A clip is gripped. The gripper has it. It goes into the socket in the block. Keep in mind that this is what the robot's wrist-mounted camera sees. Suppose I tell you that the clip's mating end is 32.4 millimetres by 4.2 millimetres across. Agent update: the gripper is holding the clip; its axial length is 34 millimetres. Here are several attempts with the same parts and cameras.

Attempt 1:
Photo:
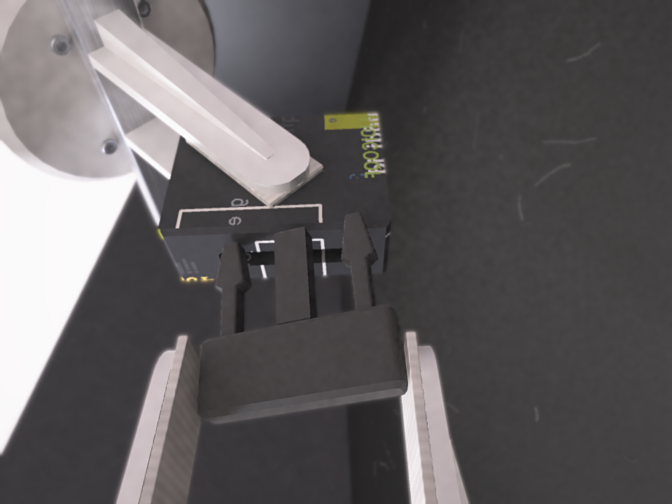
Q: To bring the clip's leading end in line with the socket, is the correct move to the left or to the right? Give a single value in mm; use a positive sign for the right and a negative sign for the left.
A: +0.8

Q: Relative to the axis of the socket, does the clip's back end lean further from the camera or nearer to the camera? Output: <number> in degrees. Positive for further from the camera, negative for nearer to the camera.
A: +7

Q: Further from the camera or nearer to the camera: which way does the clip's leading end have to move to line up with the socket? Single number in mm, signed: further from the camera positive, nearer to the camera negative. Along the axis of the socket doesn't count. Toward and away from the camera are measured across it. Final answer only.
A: +9.6

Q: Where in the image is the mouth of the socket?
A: [296, 257]

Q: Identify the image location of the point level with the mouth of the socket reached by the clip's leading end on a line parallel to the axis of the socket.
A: [293, 228]

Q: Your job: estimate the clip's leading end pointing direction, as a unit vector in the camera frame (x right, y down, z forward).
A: [-0.08, -0.86, 0.50]

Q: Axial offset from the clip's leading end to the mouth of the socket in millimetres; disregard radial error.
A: 1.3 mm

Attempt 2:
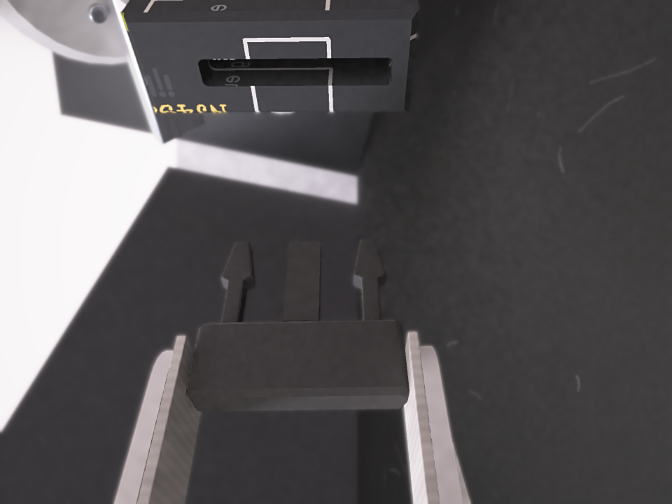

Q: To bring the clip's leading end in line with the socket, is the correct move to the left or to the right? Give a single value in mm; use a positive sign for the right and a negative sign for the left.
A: -5.9

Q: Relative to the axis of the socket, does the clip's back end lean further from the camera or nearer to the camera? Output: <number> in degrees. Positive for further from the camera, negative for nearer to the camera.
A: 0

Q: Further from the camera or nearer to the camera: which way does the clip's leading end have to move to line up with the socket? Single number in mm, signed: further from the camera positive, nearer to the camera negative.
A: -32.8

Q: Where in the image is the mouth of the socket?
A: [295, 72]

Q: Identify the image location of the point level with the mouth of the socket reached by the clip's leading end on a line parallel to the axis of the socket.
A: [309, 211]

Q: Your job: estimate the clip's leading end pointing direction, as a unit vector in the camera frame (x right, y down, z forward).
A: [0.00, -0.76, 0.65]

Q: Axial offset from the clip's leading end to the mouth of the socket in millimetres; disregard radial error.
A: 10.6 mm

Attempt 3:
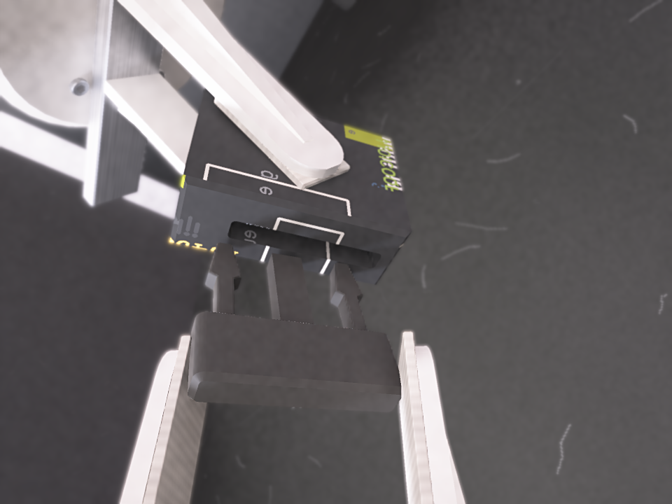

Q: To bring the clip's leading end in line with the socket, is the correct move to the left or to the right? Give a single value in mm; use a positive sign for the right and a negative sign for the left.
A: +5.0

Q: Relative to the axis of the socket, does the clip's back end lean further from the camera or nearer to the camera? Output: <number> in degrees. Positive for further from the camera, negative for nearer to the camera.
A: -7

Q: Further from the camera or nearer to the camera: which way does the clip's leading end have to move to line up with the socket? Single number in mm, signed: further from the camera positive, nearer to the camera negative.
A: -3.1

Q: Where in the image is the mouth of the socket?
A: [307, 246]

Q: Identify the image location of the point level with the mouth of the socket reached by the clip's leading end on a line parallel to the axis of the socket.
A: [283, 256]

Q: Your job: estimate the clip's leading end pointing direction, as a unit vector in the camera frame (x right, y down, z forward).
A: [-0.18, -0.63, 0.75]

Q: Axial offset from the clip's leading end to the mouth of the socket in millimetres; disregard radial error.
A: 1.5 mm

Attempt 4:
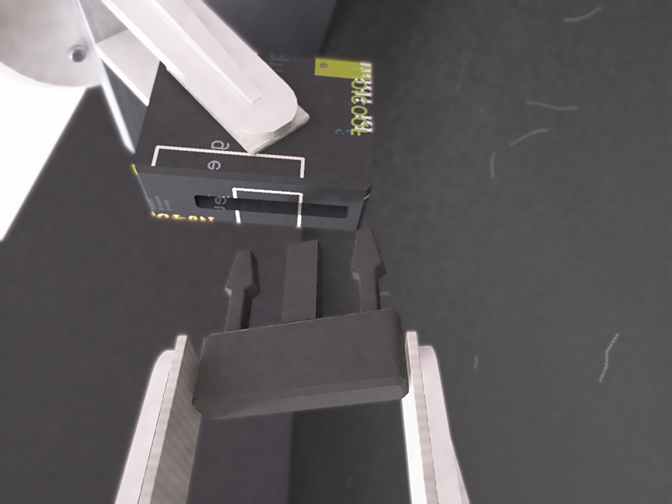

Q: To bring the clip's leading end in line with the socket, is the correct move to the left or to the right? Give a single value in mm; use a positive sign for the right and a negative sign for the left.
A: -7.6

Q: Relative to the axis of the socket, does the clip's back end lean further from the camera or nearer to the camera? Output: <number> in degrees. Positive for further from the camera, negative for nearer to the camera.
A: -13

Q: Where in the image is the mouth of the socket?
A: [272, 207]

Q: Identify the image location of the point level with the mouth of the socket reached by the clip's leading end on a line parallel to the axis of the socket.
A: [307, 209]

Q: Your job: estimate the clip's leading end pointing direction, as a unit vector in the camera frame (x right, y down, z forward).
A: [0.00, -0.76, 0.65]

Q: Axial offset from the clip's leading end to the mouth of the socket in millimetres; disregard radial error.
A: 9.3 mm

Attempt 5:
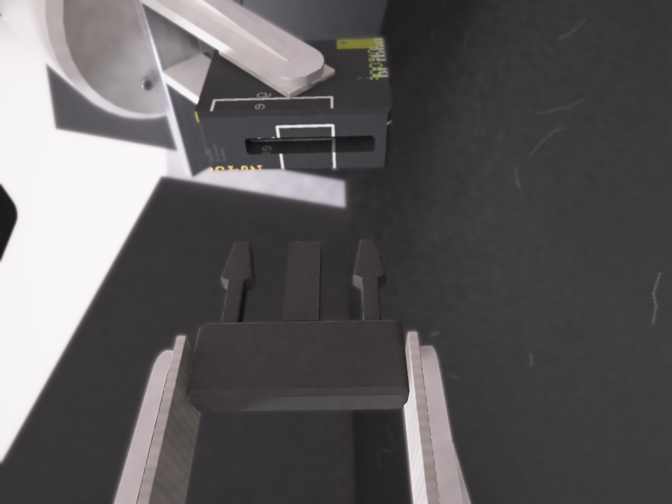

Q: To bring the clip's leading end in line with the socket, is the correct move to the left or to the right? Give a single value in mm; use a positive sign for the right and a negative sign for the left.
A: 0.0

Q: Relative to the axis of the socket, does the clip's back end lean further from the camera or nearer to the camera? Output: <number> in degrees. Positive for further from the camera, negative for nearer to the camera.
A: 0

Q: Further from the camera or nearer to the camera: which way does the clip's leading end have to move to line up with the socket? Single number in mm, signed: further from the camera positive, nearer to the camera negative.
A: 0.0

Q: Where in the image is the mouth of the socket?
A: [310, 145]

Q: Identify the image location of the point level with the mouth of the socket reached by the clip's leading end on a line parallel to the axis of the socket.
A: [310, 145]

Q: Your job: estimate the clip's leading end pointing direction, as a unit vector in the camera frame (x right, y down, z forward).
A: [0.00, -0.76, 0.65]

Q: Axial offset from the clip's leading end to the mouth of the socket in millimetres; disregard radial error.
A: 34.6 mm

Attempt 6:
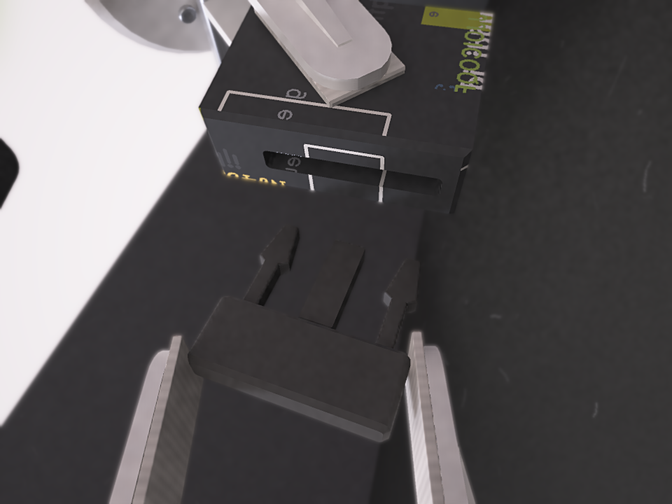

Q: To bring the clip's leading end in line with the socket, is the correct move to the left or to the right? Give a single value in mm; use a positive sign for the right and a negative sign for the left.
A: -4.1

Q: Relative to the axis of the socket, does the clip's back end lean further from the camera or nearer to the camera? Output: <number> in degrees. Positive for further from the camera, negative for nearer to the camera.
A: -7

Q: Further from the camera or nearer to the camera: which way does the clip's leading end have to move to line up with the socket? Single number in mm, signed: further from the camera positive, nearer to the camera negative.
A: -15.5

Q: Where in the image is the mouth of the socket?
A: [350, 173]

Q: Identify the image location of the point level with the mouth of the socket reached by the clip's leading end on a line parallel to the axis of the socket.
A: [358, 221]

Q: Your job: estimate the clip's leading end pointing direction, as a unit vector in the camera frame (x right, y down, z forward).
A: [0.35, -0.75, 0.57]

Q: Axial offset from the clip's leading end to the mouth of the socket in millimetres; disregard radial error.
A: 6.6 mm

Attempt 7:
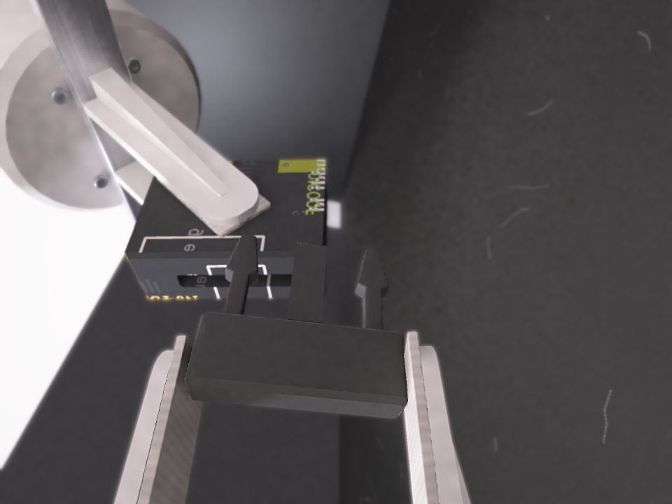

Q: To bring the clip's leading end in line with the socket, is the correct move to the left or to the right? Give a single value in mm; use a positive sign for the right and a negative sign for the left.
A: -14.3

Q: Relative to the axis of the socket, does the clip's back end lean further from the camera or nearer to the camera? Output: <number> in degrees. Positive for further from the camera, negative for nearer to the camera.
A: -1

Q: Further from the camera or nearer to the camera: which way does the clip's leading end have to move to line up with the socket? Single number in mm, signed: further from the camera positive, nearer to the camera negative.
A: +23.3

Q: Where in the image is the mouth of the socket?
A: [243, 280]

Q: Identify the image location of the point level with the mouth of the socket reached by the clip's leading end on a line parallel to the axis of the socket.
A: [312, 223]

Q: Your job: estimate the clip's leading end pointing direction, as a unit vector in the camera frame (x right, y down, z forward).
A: [0.03, -0.74, 0.68]

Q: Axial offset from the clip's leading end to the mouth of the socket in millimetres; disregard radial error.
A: 7.6 mm
